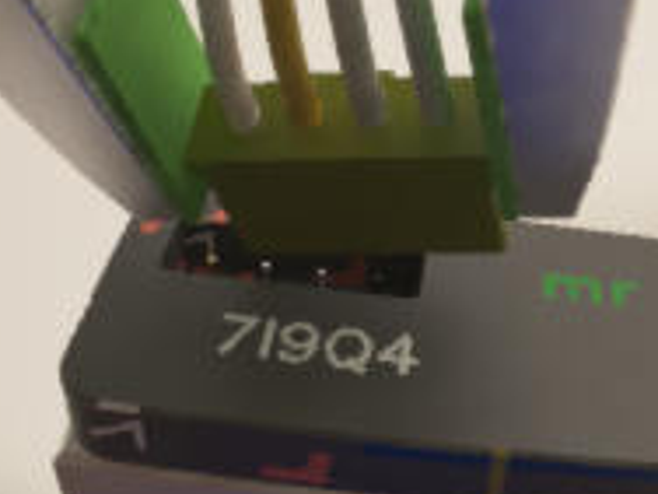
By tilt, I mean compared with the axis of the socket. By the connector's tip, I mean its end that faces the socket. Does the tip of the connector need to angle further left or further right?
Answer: Further left

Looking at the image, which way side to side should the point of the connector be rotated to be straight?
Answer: Left

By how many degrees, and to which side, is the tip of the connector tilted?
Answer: 16° to the right

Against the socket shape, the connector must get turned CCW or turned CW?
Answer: CCW

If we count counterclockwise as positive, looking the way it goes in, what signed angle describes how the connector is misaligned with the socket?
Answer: -2°

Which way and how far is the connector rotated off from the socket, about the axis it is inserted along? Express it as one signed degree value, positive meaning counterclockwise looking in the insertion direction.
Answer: -2°

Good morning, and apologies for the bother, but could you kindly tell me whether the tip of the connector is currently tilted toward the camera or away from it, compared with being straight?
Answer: Away

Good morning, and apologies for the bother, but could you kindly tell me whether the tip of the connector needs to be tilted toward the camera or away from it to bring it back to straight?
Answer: Toward

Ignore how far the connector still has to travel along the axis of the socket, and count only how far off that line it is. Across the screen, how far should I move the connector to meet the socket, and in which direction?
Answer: 8.6 mm to the left

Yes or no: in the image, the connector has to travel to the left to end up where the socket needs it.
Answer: Yes

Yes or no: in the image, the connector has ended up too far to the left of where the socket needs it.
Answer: No
